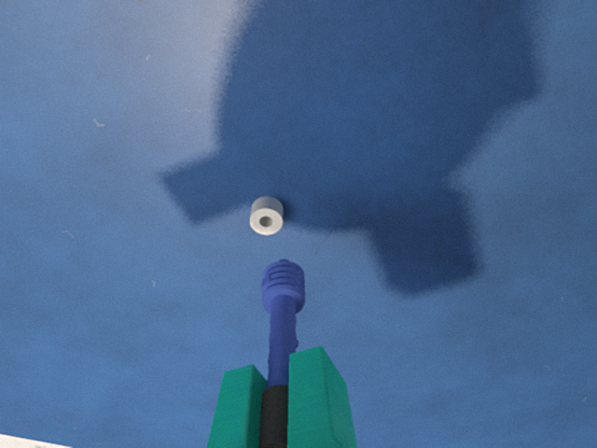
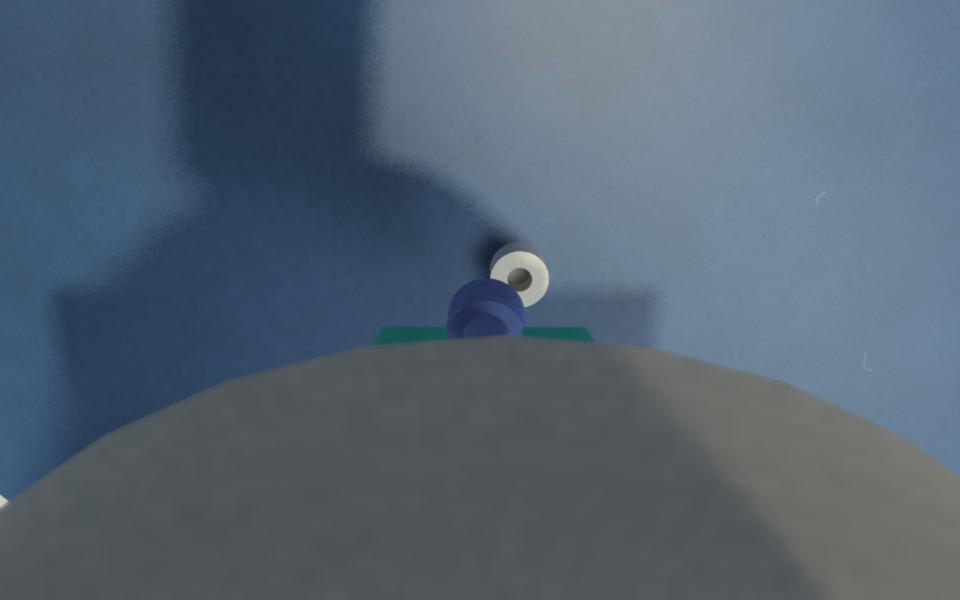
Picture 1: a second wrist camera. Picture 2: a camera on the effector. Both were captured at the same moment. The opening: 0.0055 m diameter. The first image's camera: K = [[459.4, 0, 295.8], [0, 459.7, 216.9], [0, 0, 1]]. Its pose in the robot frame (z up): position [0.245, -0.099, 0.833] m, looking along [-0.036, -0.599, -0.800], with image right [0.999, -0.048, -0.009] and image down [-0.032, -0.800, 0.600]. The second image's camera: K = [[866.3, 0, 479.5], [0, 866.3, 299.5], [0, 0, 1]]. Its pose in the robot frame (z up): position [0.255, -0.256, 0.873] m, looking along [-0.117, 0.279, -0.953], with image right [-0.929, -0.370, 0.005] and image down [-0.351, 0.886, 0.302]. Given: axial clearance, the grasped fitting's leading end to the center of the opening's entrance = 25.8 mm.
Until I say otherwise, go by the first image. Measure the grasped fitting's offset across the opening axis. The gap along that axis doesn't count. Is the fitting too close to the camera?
Yes.

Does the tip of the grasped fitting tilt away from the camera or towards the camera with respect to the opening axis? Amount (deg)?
0 degrees

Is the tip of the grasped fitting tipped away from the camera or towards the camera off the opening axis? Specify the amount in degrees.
0 degrees

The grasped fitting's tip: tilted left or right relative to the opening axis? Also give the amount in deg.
left, 1 degree
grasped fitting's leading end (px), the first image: (283, 264)
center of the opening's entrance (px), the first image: (266, 221)
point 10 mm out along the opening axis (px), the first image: (264, 237)
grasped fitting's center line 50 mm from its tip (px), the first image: (281, 393)
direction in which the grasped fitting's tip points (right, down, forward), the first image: [-0.01, -0.60, 0.80]
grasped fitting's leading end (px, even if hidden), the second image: (486, 305)
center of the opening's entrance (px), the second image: (519, 279)
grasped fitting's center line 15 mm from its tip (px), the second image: (486, 330)
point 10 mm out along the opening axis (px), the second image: (521, 293)
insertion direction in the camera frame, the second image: [-0.01, -0.30, 0.95]
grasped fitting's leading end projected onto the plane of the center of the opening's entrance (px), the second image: (485, 269)
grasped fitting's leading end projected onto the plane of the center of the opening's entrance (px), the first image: (285, 219)
